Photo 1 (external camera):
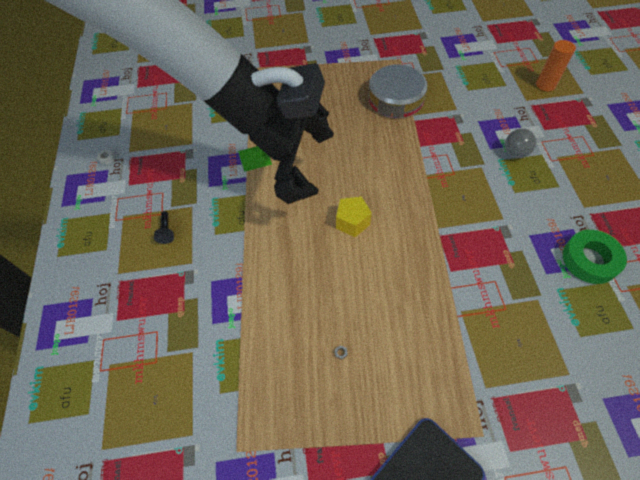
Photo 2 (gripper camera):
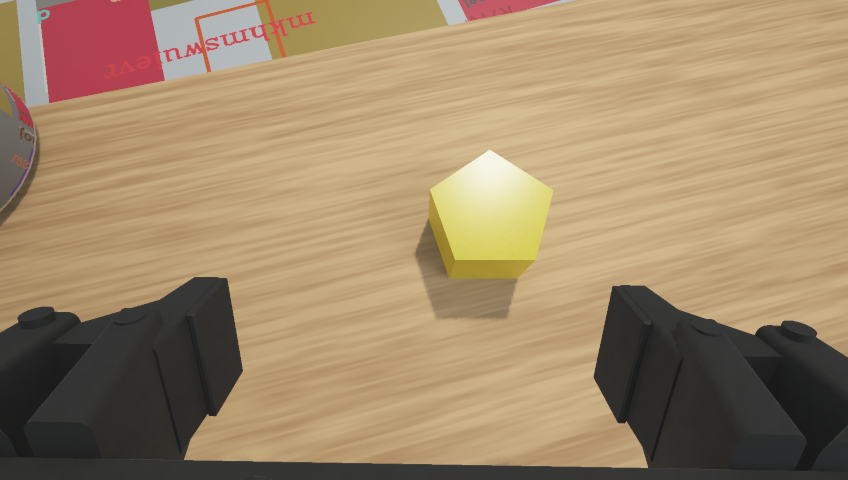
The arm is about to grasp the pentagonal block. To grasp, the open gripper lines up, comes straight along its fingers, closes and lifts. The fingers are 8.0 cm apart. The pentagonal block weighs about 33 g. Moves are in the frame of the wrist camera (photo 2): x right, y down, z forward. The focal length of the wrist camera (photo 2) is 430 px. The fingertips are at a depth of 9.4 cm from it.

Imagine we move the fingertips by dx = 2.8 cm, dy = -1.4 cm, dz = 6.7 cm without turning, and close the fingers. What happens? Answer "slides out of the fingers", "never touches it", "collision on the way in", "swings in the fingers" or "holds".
holds

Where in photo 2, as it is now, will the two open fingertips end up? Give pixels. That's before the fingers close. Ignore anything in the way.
[389, 253] and [602, 257]

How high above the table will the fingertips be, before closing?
1.4 cm

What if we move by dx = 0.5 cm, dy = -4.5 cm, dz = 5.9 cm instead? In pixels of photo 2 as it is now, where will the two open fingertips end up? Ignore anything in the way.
[323, 166] and [548, 171]

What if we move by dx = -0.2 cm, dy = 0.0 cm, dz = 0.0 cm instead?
[227, 326] and [593, 333]
